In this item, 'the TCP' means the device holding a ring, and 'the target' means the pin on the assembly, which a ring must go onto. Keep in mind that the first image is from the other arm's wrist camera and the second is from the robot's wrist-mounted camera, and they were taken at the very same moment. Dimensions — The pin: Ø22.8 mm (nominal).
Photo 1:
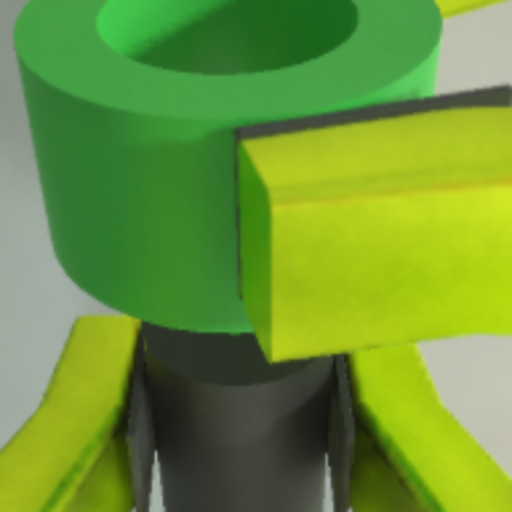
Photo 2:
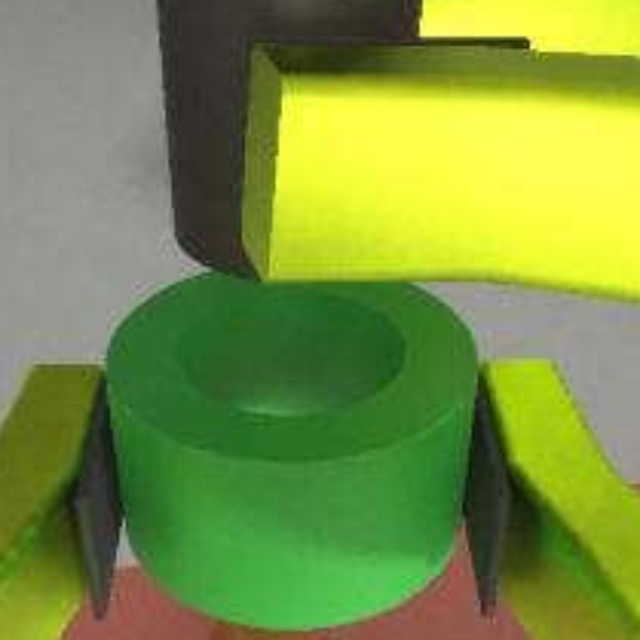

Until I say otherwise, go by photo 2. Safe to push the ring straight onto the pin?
Yes. It's lined up and straight, so guide it straight on.
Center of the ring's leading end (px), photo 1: [233, 216]
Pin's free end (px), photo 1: [238, 319]
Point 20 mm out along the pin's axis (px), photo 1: [233, 169]
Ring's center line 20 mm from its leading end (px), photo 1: [228, 34]
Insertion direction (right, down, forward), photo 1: [0.02, 0.73, 0.69]
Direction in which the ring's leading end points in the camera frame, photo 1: [0.02, 0.73, 0.68]
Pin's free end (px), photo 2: [290, 225]
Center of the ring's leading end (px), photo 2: [291, 347]
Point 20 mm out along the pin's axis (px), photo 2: [292, 392]
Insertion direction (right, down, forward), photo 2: [-0.02, -0.80, -0.60]
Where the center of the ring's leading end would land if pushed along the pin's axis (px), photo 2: [290, 224]
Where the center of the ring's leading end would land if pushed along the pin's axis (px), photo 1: [236, 319]
